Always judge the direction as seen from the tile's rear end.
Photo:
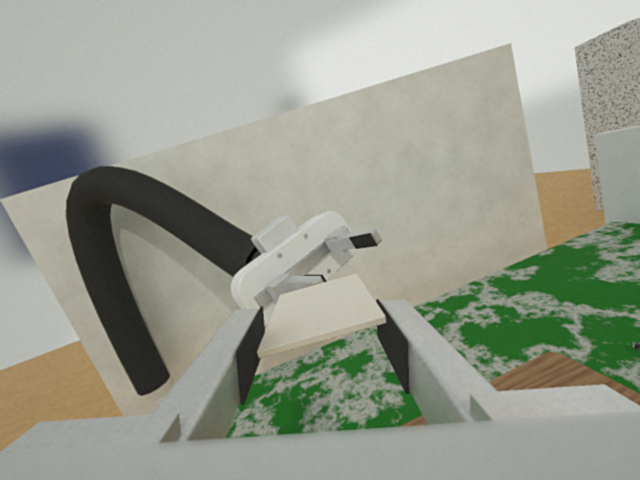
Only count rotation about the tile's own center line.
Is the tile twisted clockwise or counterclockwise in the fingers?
counterclockwise
